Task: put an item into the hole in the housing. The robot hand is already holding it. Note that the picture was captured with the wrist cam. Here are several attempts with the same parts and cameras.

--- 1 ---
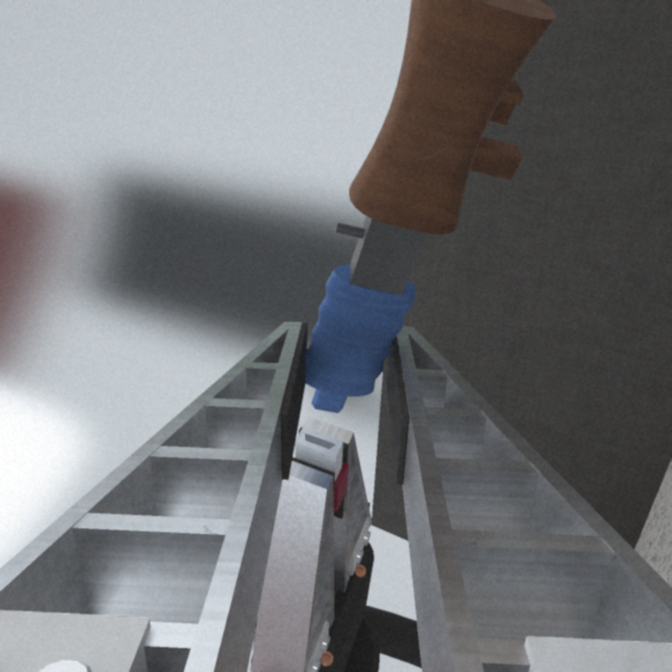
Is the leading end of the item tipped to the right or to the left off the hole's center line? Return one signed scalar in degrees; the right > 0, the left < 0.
-12

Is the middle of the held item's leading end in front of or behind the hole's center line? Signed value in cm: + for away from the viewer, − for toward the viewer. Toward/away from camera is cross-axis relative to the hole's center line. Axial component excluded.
0.4

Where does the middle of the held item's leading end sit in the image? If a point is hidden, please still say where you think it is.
(326, 408)

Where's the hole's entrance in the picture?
(319, 441)

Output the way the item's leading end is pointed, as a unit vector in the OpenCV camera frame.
[-0.24, 0.68, 0.69]

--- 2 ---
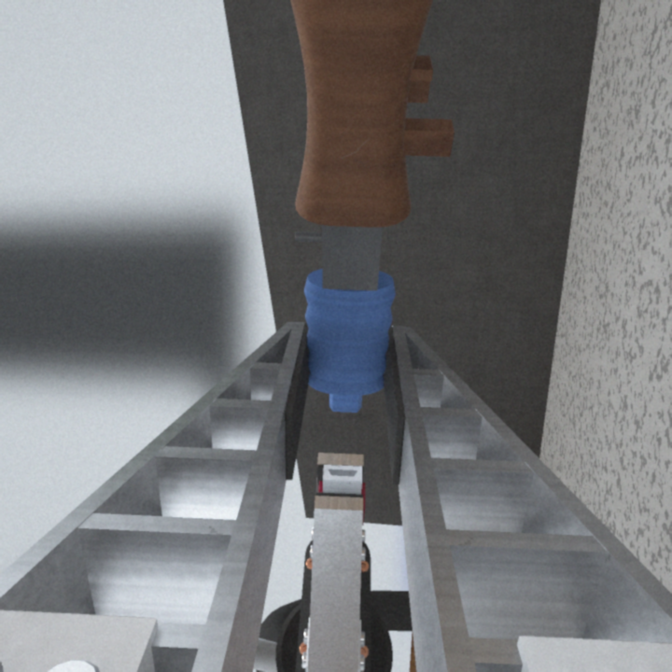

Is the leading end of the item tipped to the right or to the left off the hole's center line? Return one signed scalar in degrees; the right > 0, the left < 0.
0

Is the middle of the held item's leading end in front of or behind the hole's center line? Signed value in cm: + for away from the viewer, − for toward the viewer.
0.0

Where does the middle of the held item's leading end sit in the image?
(345, 409)

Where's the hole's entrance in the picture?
(342, 472)

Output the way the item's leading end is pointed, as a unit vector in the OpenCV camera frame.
[-0.01, 0.69, 0.73]

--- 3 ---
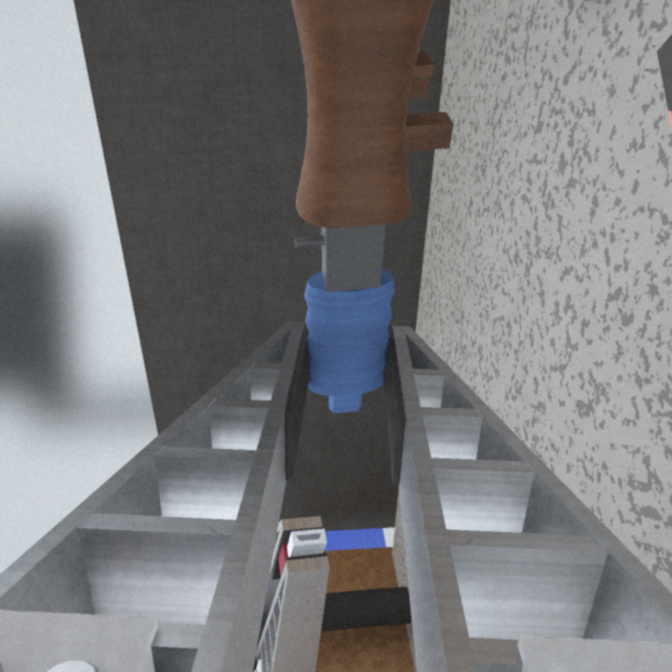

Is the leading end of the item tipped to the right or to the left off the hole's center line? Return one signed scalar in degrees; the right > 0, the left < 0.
9

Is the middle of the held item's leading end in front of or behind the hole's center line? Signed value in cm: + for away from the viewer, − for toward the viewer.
0.1

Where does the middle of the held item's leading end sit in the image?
(345, 409)

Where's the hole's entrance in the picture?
(309, 537)

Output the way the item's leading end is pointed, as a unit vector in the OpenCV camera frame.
[-0.01, 0.69, 0.73]

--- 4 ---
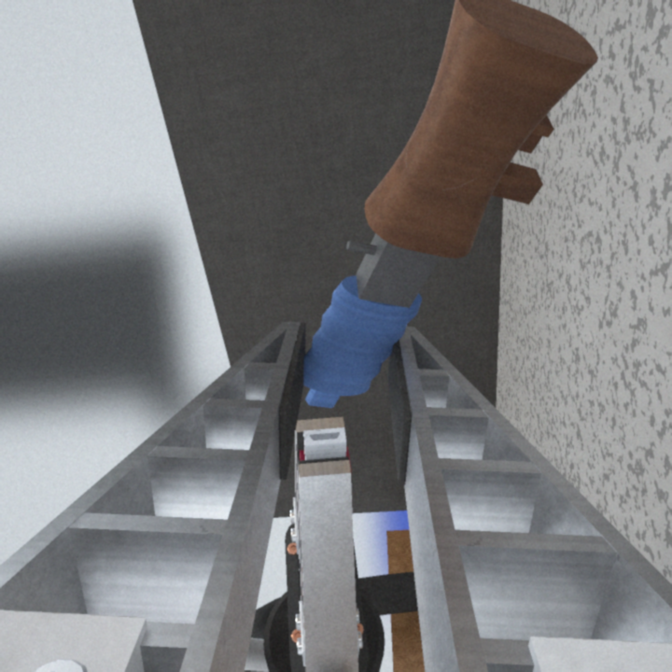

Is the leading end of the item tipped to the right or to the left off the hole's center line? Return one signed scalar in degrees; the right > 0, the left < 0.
-17

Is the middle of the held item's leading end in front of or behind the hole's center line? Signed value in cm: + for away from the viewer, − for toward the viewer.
-0.1

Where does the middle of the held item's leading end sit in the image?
(320, 403)

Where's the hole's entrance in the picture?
(324, 436)

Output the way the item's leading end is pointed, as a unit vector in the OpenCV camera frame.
[-0.31, 0.60, 0.74]

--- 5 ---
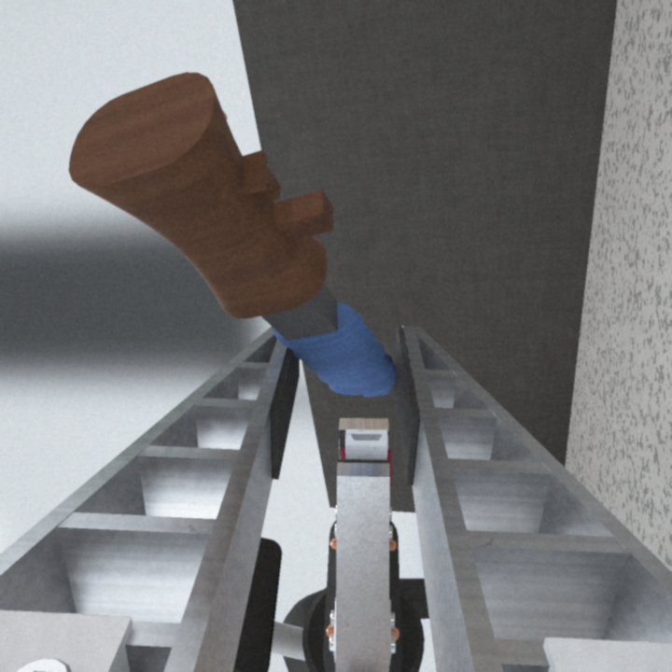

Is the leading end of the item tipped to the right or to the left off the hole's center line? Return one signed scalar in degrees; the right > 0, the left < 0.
18

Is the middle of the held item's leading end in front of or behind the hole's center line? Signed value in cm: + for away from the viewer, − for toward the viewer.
0.5

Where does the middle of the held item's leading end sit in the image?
(377, 392)

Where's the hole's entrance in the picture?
(366, 437)

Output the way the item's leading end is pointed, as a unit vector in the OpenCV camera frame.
[0.36, 0.40, 0.84]

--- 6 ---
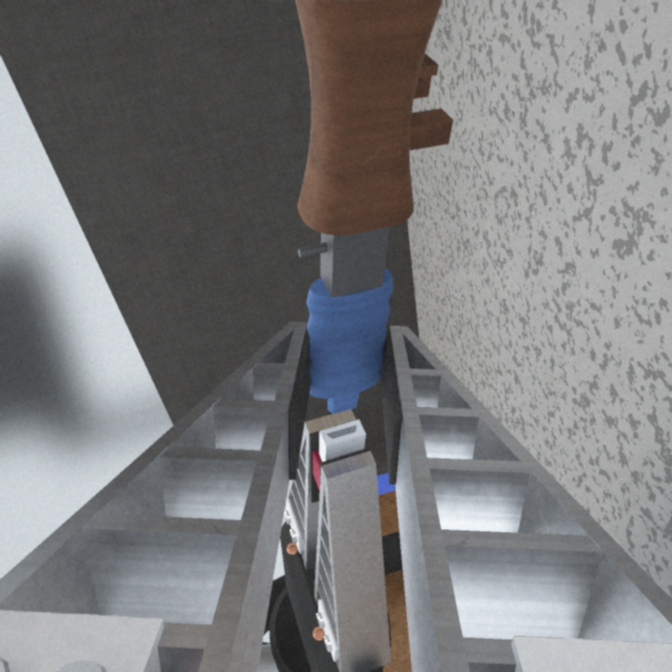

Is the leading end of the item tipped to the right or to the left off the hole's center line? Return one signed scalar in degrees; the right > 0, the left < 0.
0

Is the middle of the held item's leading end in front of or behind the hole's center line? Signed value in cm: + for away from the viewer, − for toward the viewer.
0.0

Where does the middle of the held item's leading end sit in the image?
(343, 408)

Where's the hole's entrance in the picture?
(342, 432)

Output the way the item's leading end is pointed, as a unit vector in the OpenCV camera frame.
[-0.03, 0.67, 0.74]

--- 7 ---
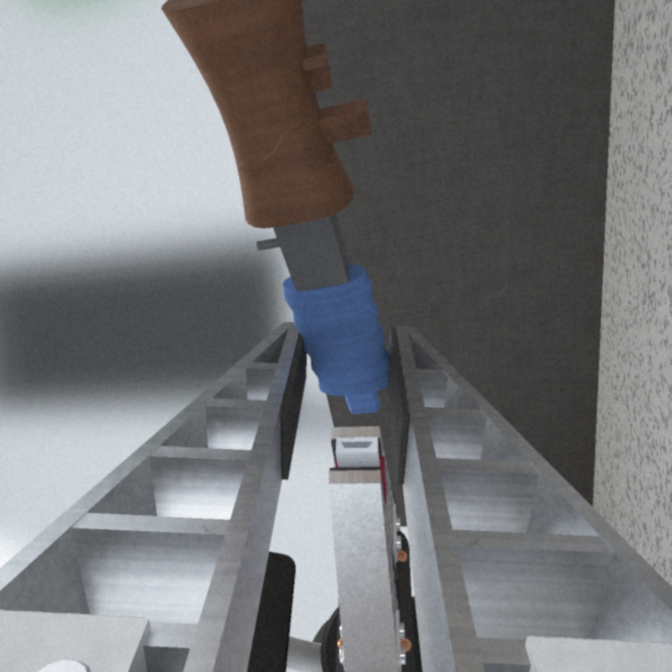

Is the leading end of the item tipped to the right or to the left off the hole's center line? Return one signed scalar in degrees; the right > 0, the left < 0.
8

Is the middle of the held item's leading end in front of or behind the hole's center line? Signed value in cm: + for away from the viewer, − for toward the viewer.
-0.2

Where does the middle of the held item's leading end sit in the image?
(365, 410)

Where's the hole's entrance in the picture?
(356, 444)

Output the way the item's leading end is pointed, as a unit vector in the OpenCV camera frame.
[0.23, 0.70, 0.67]

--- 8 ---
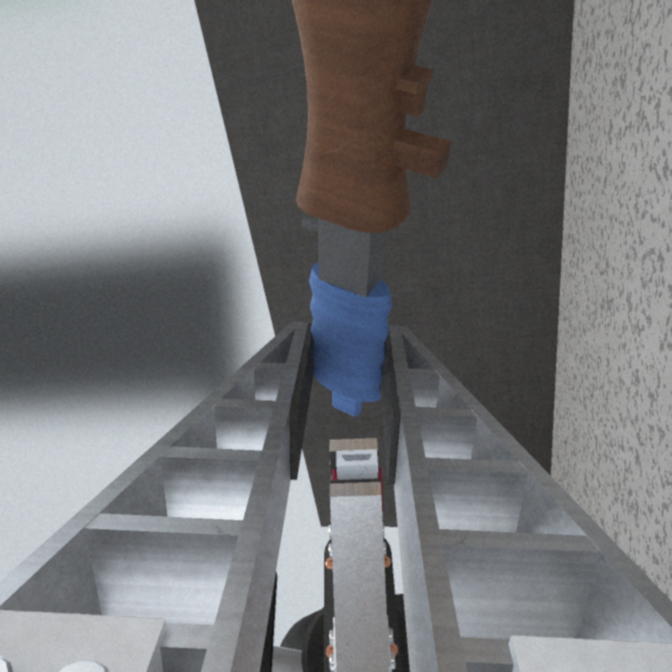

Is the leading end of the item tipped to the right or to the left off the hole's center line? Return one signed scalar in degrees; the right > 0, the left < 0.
-3

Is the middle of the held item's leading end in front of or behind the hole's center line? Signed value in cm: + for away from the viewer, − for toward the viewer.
0.1

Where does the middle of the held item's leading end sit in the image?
(345, 409)

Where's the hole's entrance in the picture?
(356, 457)

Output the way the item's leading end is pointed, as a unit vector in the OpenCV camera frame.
[-0.01, 0.69, 0.73]
